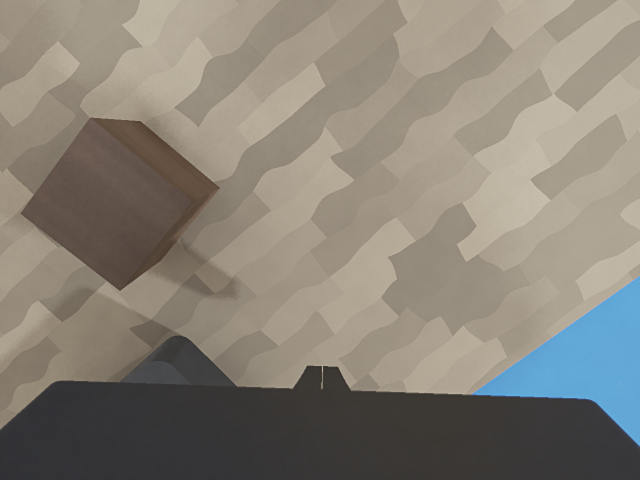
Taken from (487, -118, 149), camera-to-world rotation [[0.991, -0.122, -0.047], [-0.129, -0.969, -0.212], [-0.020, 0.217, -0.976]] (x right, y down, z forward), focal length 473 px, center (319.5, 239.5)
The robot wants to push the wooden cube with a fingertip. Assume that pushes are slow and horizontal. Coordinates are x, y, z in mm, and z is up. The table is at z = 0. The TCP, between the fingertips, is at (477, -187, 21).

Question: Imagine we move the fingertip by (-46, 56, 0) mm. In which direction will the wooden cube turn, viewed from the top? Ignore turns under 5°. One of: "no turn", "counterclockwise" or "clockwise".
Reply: no turn
